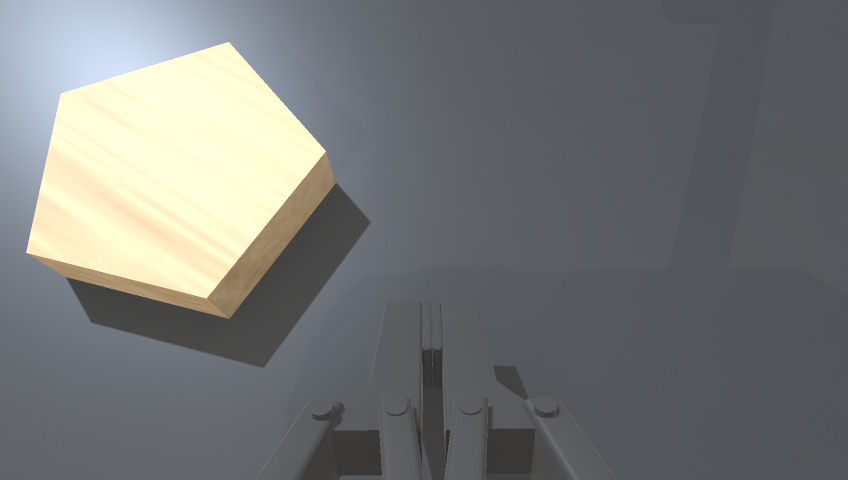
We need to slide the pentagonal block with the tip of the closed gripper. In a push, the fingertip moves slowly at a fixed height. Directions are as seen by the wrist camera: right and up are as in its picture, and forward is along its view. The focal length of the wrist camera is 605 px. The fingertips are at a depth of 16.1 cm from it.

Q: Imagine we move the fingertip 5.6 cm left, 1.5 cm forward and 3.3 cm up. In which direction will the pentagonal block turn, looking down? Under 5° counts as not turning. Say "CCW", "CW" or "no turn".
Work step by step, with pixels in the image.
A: The push goes from [431, 321] to [237, 202].
In the image, it goes mostly left.
The center of mass is at [183, 176]. Projected to the push's height, it's at [179, 172].
The push's line passes through the center of mass.
Pushing left, through the center of mass, slides it with almost no turn.
Answer: no turn

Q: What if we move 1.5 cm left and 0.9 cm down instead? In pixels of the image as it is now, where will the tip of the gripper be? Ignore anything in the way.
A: [376, 357]

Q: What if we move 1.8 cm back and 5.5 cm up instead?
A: [432, 97]

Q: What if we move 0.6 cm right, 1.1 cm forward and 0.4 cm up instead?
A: [453, 303]
